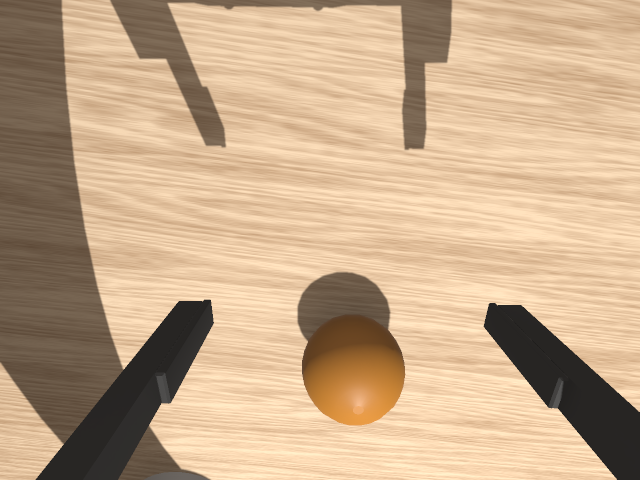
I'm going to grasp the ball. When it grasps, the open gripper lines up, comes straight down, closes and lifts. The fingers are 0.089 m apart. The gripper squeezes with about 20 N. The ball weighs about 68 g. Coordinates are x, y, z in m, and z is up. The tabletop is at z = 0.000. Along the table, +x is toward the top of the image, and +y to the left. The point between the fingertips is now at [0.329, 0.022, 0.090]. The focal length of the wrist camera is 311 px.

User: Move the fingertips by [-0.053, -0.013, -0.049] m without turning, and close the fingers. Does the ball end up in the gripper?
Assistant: No.
